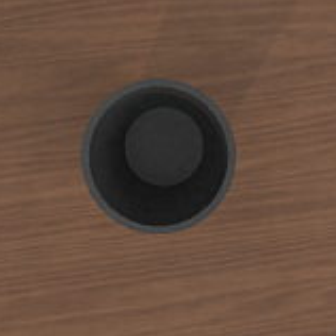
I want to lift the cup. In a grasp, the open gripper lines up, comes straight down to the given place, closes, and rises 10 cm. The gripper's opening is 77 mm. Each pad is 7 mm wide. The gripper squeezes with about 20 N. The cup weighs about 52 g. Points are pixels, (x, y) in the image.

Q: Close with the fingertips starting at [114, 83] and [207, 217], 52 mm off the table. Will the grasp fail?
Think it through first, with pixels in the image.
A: Way in: clear.
The fingers overlap it by 31 mm from their tips.
Width at the pads: 66 mm
Once gripped, the pads press on it about 5° from head-on.
Weight: about 52 g
Center of mass: [161, 150], 4 mm horizontally from the middle of where it's gripped
The pads can hold that.
Answer: No.
